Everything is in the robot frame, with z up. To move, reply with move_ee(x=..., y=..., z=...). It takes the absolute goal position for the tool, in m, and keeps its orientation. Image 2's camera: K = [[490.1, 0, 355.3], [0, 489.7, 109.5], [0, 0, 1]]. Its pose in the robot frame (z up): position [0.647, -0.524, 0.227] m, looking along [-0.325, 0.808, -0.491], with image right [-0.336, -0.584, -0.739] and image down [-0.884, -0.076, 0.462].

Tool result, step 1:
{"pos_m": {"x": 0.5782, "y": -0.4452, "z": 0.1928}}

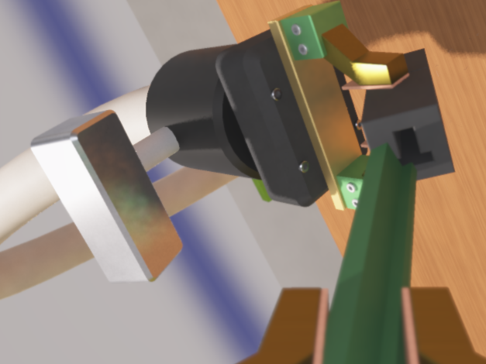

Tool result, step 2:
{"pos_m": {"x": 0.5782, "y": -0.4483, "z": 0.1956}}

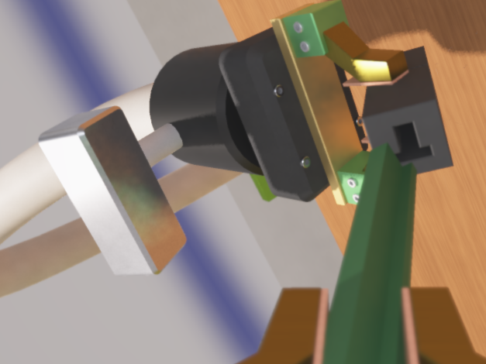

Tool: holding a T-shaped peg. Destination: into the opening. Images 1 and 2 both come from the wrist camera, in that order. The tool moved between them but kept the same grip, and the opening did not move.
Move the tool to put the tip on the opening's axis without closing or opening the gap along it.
move_ee(x=0.5797, y=-0.4531, z=0.1904)

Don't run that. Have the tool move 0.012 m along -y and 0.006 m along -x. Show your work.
Now at {"x": 0.5782, "y": -0.4483, "z": 0.1956}
Move by {"x": -0.0060, "y": -0.0120, "z": 0.0000}
x: 0.5782 - 0.0060 = 0.5722
y: -0.4483 - 0.0120 = -0.4603
z: 0.1956 + 0.0000 = 0.1956
So: move_ee(x=0.5722, y=-0.4603, z=0.1956)
